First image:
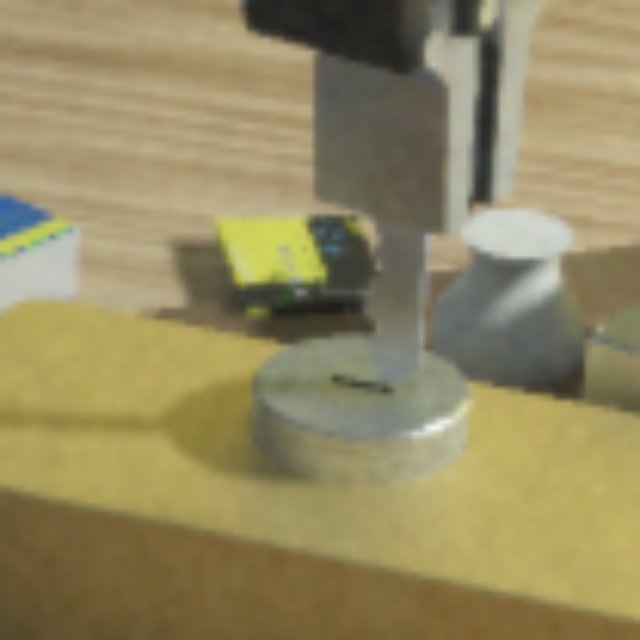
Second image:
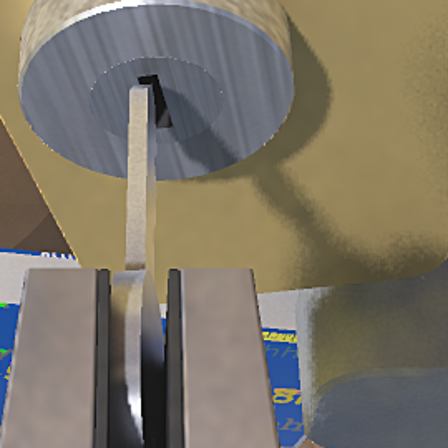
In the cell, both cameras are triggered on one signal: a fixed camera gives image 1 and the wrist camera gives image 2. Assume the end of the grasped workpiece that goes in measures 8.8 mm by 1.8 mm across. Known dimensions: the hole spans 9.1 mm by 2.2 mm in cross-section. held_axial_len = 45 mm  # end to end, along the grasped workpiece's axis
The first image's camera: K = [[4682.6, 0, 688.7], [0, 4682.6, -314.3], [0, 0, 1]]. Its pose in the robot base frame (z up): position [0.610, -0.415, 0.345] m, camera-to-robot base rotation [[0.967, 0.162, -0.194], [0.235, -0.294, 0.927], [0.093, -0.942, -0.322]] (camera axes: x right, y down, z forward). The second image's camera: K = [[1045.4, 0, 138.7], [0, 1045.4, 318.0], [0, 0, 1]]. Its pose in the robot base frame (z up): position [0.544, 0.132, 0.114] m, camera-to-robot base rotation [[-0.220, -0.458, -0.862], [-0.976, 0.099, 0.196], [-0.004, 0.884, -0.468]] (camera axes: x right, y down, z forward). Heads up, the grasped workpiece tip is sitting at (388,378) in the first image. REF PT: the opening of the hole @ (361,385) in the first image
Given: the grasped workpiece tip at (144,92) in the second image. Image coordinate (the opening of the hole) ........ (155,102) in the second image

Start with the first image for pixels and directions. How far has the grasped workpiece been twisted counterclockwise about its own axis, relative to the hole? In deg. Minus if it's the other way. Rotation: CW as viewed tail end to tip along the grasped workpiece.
-5

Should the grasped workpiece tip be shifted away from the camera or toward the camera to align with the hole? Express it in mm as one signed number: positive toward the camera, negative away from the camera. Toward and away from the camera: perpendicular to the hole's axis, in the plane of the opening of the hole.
-1

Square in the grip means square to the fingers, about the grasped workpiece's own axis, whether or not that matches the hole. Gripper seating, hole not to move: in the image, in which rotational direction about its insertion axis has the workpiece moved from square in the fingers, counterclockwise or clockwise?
Counterclockwise

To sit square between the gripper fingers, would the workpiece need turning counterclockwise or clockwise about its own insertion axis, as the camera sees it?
Clockwise

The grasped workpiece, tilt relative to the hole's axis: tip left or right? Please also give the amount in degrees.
1° right
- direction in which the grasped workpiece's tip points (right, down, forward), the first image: [-0.08, 0.95, 0.30]
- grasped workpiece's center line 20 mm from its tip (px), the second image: (141,255)
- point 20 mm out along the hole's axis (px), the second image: (156,257)
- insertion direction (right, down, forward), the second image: [0.00, -0.88, 0.47]
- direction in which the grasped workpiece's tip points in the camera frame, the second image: [0.02, -0.89, 0.45]
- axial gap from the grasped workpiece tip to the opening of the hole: 2 mm
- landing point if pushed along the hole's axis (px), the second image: (144,81)
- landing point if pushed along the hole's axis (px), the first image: (388,388)

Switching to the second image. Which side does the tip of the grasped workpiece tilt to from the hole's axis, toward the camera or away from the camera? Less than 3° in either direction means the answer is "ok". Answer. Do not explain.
ok
